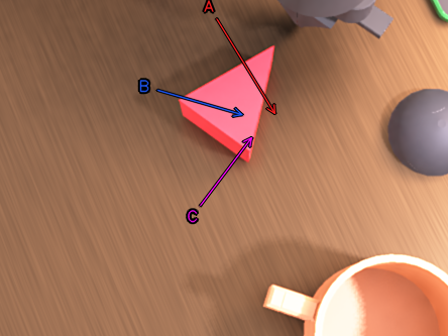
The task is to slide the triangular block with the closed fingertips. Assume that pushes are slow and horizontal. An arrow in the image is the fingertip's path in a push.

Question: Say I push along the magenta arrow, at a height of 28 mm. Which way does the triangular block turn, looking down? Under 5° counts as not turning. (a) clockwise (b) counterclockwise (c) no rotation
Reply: b
